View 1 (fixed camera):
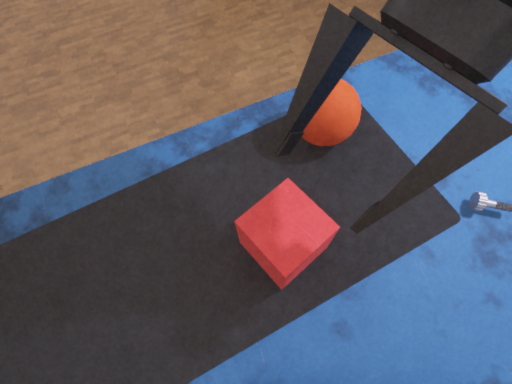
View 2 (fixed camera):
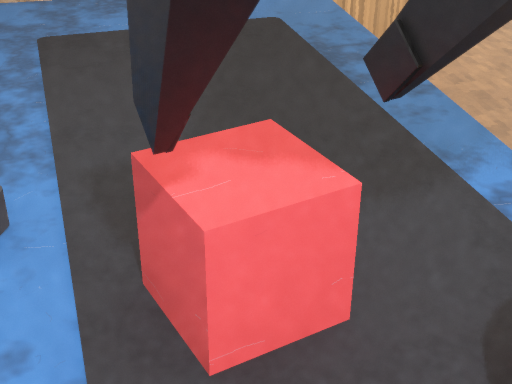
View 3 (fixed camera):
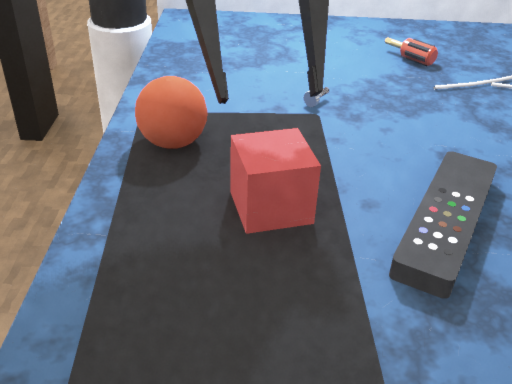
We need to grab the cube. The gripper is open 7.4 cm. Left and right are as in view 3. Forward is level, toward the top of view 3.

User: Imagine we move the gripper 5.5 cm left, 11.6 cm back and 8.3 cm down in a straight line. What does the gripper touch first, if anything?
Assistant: The cube
